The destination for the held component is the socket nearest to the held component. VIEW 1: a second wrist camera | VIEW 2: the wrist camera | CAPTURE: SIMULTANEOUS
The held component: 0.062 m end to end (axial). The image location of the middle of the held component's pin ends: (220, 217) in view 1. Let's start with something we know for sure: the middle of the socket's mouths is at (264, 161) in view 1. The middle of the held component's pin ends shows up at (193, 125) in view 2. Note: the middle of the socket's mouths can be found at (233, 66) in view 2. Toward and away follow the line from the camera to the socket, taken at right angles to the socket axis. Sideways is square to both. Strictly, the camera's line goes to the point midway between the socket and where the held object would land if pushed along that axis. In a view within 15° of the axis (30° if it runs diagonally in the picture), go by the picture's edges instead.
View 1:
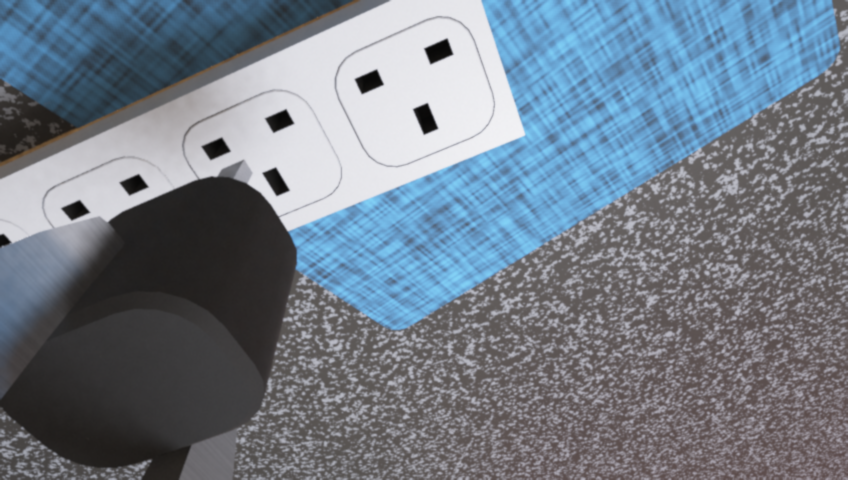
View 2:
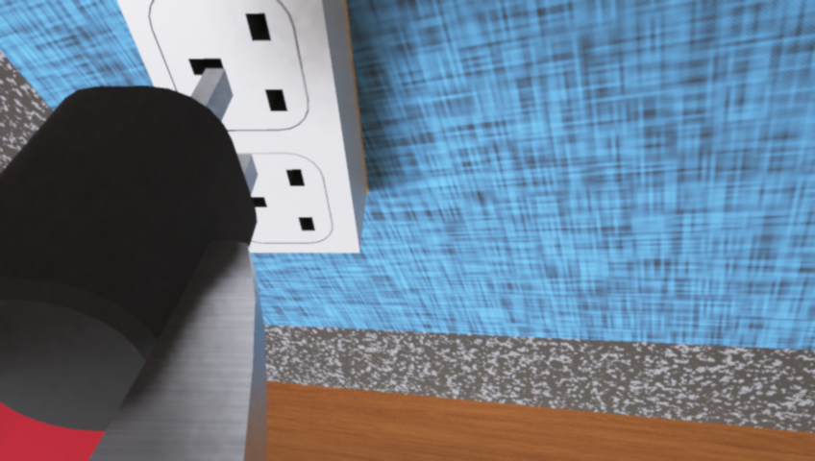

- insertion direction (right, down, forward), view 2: [0.03, -0.73, 0.69]
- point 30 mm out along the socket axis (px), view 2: (201, 131)
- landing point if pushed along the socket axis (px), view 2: (232, 49)
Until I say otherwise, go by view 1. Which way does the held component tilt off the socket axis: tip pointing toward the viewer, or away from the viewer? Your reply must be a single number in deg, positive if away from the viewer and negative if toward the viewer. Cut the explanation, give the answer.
0
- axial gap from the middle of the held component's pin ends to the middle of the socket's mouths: 34.5 mm
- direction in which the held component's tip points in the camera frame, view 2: [0.03, -0.73, 0.69]
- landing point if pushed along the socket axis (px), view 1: (248, 165)
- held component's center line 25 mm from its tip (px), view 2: (153, 202)
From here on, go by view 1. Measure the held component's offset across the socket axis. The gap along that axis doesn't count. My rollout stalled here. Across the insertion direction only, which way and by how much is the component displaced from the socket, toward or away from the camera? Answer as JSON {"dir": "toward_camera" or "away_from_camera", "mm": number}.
{"dir": "away_from_camera", "mm": 3.4}
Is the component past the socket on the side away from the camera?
Yes
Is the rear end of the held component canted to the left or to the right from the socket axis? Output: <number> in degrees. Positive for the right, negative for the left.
0
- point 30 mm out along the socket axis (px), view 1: (243, 205)
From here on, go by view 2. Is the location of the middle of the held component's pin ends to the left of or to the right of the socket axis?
left
